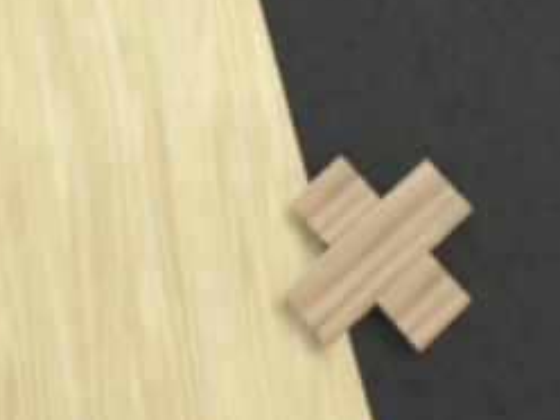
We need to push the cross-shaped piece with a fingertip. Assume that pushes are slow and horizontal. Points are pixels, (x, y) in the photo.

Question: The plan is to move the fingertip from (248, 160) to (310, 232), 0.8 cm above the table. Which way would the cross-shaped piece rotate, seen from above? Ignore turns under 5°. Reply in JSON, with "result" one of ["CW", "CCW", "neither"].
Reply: {"result": "CCW"}
